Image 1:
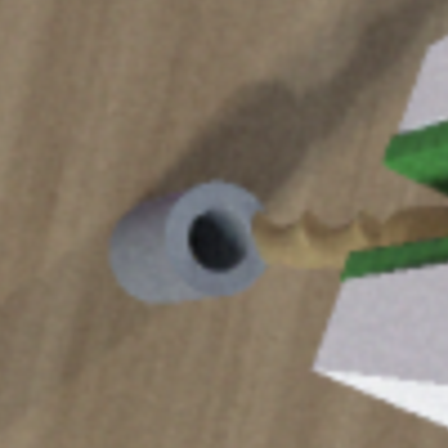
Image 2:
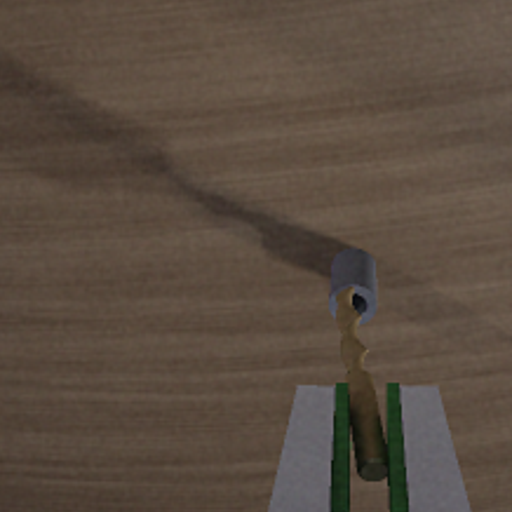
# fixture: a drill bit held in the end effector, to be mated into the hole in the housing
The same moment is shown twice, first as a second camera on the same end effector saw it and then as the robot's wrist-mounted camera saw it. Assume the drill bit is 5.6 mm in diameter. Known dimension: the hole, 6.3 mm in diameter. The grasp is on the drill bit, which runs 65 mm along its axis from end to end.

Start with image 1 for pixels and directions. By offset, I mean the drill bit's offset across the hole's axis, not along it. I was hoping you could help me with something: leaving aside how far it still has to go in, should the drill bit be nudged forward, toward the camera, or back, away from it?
forward
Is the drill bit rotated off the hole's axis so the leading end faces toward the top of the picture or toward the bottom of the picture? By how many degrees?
4° up
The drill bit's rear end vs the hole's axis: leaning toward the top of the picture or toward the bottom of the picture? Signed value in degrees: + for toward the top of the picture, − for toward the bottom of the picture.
-4
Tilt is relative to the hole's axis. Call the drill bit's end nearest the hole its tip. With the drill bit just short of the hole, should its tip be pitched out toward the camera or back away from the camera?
Out toward the camera
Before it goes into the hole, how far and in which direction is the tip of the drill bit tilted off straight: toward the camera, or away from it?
3° away from the camera
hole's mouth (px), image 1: (219, 239)
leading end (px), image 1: (264, 237)
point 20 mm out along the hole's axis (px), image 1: (295, 223)
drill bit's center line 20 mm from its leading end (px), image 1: (338, 239)
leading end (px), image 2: (345, 294)
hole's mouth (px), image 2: (352, 305)
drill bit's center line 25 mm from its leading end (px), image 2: (354, 351)
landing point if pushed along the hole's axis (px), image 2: (345, 291)
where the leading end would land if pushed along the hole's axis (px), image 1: (259, 238)
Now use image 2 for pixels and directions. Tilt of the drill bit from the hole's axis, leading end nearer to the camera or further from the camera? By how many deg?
0°
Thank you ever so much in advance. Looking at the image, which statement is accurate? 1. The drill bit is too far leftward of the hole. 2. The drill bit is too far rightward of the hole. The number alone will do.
1
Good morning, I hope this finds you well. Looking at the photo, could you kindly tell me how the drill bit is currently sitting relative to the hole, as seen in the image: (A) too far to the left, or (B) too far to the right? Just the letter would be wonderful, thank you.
A
